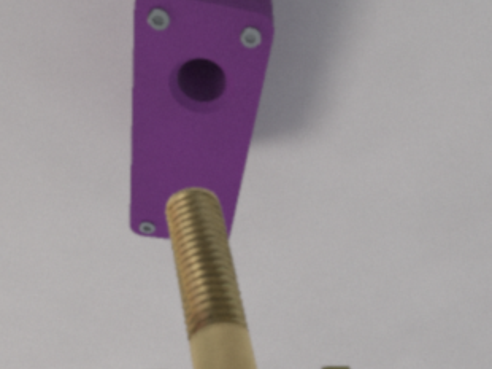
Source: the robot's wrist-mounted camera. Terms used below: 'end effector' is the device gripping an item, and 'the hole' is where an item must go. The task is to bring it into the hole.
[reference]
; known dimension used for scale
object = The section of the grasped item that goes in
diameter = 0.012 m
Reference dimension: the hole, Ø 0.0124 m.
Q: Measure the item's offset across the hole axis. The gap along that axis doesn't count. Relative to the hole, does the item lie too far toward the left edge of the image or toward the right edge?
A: It lies too far toward the left edge.
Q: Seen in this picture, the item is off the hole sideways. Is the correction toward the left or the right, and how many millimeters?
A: Toward the right, 1.2 mm
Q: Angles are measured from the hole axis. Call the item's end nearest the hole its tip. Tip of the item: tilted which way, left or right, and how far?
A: 10° to the left
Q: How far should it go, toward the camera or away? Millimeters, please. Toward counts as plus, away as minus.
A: -0.8 mm
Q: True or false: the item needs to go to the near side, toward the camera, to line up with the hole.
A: False
